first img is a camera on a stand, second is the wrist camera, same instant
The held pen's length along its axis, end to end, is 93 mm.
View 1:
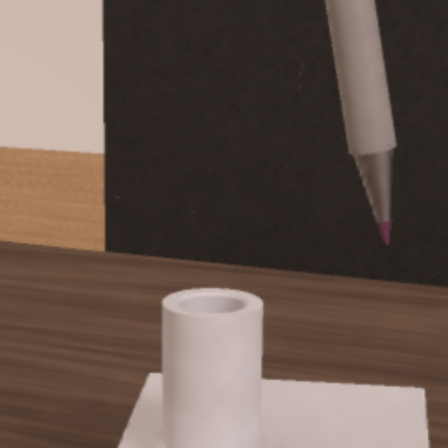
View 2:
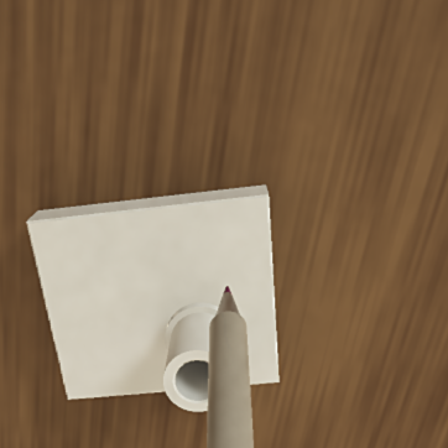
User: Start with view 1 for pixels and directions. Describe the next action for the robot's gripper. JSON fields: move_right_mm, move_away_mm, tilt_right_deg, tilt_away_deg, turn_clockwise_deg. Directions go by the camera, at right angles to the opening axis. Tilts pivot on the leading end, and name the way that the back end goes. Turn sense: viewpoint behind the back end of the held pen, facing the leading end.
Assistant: {"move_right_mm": -33.0, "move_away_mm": 13.2, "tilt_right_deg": 10, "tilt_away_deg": -1, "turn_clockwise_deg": 0}
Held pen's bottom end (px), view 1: (387, 244)
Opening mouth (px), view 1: (212, 302)
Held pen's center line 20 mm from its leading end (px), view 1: (371, 140)
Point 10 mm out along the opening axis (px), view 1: (212, 255)
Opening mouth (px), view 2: (197, 381)
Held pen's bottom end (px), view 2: (227, 287)
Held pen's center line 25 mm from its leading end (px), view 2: (228, 343)
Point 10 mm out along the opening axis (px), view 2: (196, 397)
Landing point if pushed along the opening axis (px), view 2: (227, 267)
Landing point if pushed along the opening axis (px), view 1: (383, 327)

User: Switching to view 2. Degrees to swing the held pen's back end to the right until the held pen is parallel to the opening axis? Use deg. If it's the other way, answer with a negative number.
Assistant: -1

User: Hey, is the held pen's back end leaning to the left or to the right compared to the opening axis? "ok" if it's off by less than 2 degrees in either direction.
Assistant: ok
